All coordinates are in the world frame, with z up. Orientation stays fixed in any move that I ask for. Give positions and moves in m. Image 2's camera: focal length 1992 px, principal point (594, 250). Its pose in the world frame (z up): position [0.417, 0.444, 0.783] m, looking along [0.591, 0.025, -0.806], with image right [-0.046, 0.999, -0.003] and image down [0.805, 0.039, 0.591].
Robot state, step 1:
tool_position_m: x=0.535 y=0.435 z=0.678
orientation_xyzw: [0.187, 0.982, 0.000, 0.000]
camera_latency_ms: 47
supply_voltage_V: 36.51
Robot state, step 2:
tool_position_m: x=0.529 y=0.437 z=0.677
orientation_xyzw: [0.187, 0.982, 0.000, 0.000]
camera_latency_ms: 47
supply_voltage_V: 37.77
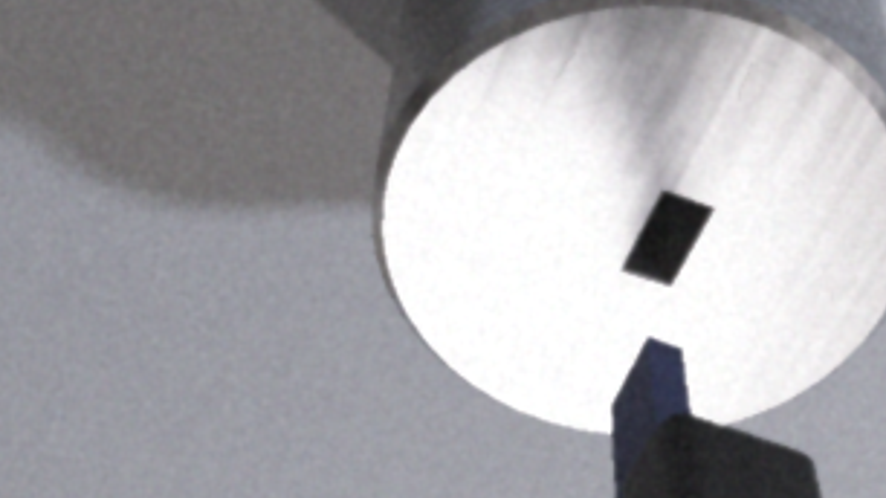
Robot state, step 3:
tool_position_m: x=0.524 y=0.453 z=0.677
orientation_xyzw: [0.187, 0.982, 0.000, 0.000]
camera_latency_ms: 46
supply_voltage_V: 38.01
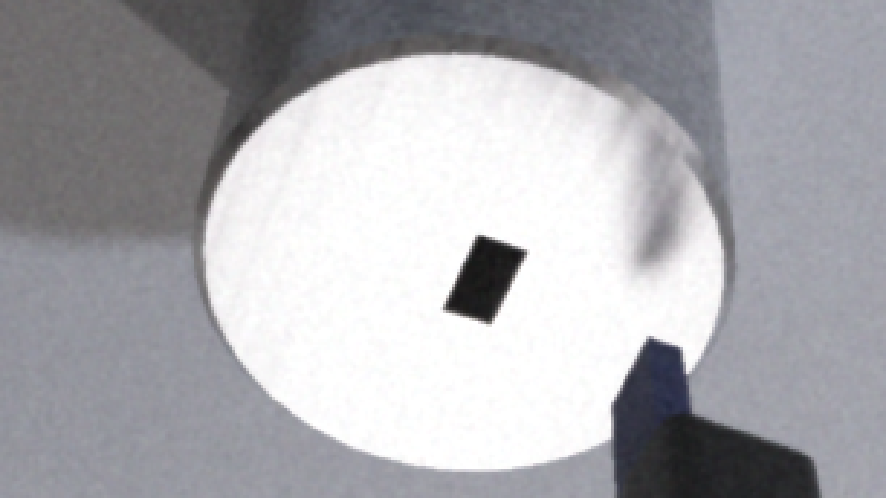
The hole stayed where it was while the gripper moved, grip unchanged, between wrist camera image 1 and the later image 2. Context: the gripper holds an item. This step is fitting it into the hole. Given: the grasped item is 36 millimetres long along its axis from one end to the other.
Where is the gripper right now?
x=0.524 y=0.453 z=0.677
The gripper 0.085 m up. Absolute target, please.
x=0.524 y=0.453 z=0.762
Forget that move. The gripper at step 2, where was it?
x=0.529 y=0.437 z=0.677
